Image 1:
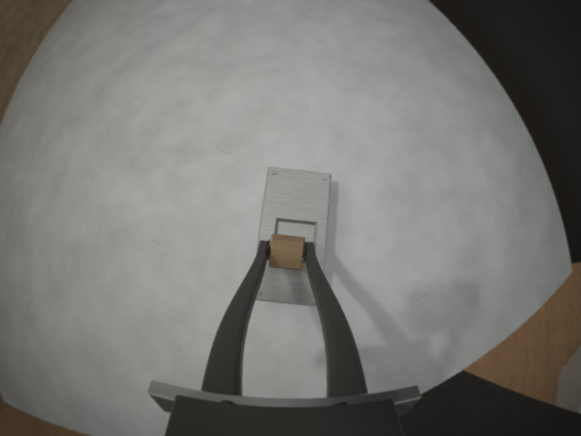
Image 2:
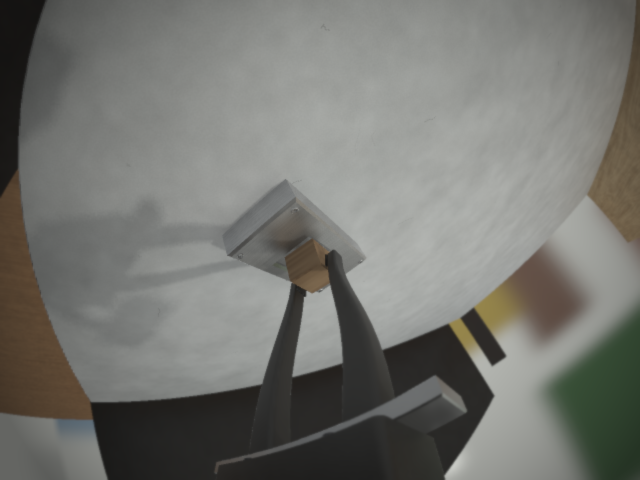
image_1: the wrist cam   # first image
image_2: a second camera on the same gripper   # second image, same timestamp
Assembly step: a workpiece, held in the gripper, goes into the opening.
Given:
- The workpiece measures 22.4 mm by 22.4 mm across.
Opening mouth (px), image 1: (294, 240)
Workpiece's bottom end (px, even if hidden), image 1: (284, 250)
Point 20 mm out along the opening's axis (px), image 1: (295, 236)
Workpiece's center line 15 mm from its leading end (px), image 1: (286, 251)
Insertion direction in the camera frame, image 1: [-0.07, 0.23, 0.97]
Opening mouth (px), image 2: (304, 258)
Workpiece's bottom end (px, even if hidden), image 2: (308, 254)
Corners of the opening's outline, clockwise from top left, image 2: (276, 264), (309, 238), (330, 252), (299, 275)
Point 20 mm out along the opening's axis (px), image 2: (315, 281)
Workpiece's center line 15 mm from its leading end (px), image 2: (313, 272)
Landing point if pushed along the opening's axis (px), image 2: (305, 248)
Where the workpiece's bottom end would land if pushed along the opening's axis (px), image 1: (284, 250)
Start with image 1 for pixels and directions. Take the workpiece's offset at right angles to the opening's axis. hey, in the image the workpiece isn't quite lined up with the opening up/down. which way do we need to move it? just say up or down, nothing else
up
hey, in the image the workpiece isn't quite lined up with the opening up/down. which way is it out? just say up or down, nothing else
down
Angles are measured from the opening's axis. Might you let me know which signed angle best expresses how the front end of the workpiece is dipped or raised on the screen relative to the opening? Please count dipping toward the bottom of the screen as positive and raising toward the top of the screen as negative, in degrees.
-10°
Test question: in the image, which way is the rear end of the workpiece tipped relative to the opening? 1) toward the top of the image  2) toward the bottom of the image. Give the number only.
2
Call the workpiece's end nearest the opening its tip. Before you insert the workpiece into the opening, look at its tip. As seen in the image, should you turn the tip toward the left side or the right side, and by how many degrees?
The right side, 4 degrees
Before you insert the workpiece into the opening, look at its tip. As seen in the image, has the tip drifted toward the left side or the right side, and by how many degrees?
The left side, 4 degrees
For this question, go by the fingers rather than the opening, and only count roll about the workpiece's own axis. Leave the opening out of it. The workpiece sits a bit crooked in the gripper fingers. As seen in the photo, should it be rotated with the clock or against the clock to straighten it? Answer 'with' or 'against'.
against
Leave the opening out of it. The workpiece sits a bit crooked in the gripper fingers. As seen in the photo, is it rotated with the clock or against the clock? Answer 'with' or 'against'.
with
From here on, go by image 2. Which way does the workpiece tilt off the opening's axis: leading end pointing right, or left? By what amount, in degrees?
8 deg right
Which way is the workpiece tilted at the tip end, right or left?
Right
